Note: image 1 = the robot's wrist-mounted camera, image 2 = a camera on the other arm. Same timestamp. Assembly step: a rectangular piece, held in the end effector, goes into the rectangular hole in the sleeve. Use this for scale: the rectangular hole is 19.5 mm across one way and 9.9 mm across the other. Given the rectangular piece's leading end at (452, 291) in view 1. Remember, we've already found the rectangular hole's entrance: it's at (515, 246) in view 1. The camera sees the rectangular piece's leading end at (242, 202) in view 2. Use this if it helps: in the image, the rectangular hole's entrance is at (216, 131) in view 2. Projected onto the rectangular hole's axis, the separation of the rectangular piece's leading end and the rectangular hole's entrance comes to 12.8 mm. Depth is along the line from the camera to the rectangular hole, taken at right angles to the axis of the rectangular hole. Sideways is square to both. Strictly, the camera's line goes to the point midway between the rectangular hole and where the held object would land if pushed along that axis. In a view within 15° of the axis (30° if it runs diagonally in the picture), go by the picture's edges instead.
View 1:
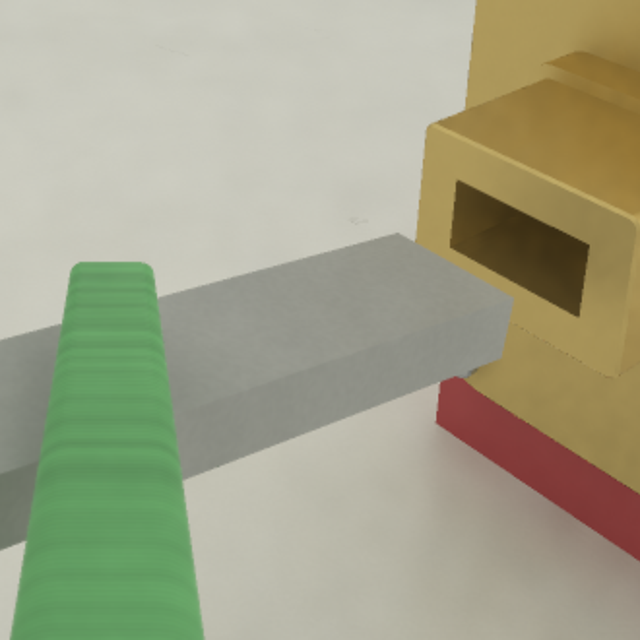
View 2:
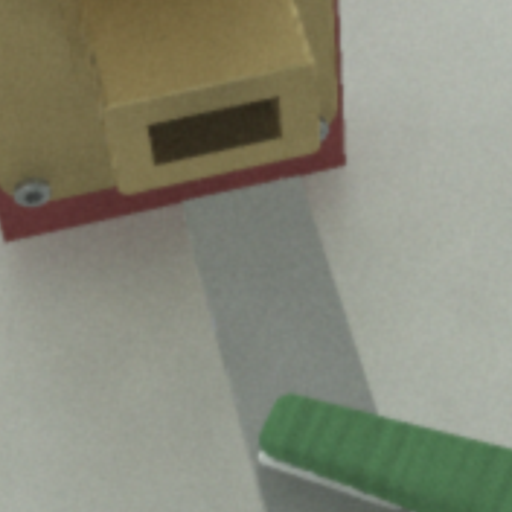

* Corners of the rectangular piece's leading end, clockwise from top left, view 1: (405, 239), (511, 299), (501, 347), (397, 284)
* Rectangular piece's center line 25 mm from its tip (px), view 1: (298, 341)
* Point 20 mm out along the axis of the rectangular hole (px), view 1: (405, 301)
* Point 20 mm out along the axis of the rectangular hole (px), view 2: (247, 239)
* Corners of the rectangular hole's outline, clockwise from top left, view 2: (147, 125), (278, 96), (282, 137), (154, 166)
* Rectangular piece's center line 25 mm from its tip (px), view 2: (281, 331)
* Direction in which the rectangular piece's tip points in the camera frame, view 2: [-0.26, -0.73, 0.63]
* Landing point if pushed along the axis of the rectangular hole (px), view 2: (222, 134)
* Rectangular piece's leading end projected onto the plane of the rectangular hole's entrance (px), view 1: (520, 256)
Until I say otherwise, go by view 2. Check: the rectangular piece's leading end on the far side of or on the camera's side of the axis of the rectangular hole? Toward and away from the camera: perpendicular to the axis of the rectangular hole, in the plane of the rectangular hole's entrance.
Far side
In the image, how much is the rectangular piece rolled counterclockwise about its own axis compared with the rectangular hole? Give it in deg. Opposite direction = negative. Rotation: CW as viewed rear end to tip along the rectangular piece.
0
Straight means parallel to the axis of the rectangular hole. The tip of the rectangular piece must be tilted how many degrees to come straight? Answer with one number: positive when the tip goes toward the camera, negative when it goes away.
+8°
